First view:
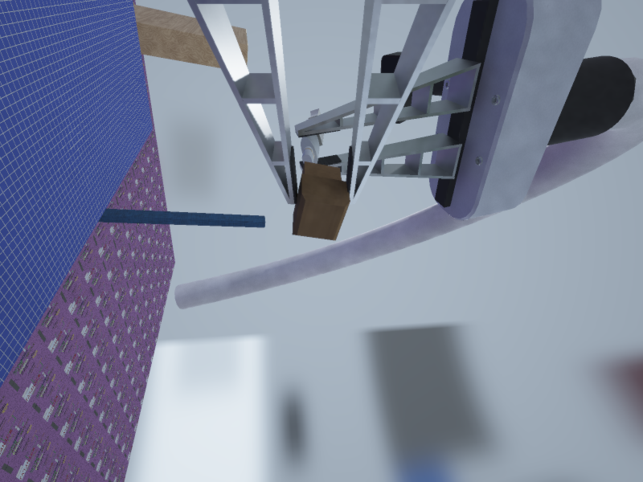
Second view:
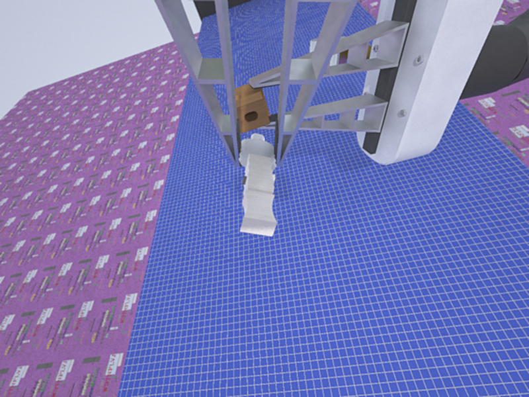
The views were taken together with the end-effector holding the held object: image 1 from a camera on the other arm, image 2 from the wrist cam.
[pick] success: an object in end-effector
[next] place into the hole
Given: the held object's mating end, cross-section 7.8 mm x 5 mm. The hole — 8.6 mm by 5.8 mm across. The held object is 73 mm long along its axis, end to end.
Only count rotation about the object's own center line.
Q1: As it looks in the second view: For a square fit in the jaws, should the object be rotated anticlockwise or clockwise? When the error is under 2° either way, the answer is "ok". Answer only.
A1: anticlockwise

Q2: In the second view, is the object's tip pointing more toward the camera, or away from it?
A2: away

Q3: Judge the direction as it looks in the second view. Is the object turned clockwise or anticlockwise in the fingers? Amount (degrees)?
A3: clockwise, 13°

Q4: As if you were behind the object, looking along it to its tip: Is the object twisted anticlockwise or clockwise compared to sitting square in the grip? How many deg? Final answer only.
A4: clockwise, 13°

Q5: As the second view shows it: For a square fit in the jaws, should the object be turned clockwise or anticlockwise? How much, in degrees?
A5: anticlockwise, 13°
